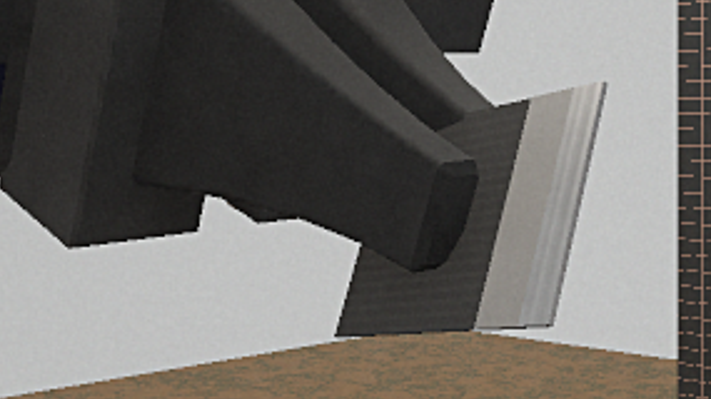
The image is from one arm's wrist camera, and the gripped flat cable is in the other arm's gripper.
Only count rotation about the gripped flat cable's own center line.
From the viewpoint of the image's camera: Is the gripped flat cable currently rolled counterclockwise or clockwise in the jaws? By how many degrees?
Clockwise, 29°
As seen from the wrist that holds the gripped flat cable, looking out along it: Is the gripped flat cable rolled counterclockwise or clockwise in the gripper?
Counterclockwise
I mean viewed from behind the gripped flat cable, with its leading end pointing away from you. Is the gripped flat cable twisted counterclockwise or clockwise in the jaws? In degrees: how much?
Counterclockwise, 29°
